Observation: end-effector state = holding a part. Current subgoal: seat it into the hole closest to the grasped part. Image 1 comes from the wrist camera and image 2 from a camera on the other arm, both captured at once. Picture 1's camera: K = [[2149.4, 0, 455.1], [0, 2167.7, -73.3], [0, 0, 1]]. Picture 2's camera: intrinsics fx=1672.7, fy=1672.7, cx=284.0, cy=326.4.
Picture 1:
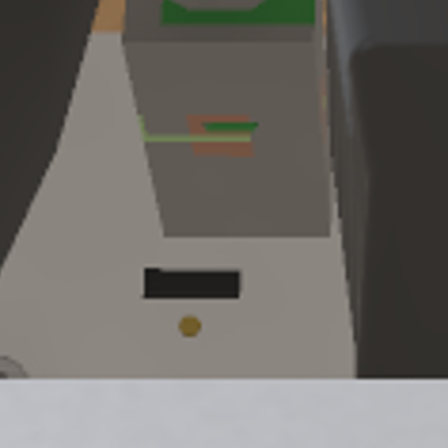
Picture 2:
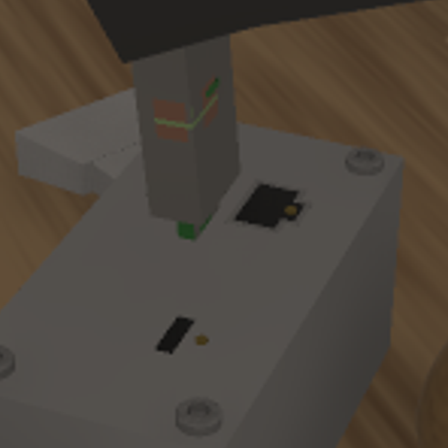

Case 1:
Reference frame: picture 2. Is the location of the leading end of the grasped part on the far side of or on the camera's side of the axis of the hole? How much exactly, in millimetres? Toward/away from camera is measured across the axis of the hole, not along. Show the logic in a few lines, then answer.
Picture 2: lower end at (199, 223), hole at (175, 334)
Picture 1: lower end at (254, 224), hole at (192, 284)
Let g be the gap along the axis, d the offset away from picture 2's camera, and s the offset to the right in picture 2
s ≈ 3.8 mm
In picture 2 it looks 16.2 mm out along the axis: 0.8 g + 0.6 d - 0.01 s = 16.2
In picture 1 it looks 5.9 mm across the axis (right is positive): 0.96 d + 0.27 s = 5.9
Solving: g = 16.5 mm, d = 5.1 mm
Final answer: 5.1 mm to the far side

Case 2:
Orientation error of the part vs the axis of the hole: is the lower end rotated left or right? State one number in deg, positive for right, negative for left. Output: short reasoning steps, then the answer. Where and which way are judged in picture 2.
Lower end at (199, 223)
20 mm back along its center line: (187, 105)
If it were straight, that would be at (198, 103)
The difference has a component of 11.1 px left
At about 7.19 px/mm, that's 11.1 / 7.19 = 1.5 mm
Its top leans asin(1.5 / 20) = 4° that way, so its lower end points right
Final answer: +4

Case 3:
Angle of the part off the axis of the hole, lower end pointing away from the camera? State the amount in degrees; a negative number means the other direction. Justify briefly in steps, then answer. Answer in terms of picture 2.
If it were straight, the part would be seen about 57° from end-on
It's seen about 55° from end-on
Its top leans 57 - 55 = 2° towards the camera, so its lower end points away from the camera
Final answer: +2
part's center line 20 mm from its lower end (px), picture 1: (236, 104)
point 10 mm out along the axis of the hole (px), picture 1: (188, 239)
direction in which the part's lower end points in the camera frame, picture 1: [-0.01, 0.59, 0.81]
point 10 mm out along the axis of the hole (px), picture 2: (174, 280)
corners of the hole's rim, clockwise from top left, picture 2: (178, 315), (196, 320), (172, 353), (153, 349)
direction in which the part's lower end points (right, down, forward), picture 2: [0.05, 0.78, 0.62]
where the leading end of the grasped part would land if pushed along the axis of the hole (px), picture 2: (199, 314)
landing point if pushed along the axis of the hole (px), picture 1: (256, 299)
